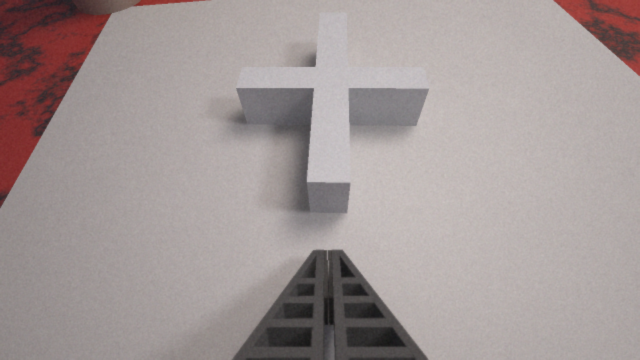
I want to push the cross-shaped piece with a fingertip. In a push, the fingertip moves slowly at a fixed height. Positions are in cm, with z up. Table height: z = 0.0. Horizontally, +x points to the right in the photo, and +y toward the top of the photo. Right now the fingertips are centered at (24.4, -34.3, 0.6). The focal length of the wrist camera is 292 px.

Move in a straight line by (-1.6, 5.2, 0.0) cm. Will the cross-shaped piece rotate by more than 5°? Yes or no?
Yes

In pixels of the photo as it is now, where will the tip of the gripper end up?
(295, 162)

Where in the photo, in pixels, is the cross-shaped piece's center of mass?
(331, 97)

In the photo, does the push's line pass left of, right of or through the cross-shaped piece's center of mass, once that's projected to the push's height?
Left of it

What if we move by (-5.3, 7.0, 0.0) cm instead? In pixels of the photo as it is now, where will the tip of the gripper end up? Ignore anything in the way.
(230, 137)

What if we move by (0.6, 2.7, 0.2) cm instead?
(339, 202)
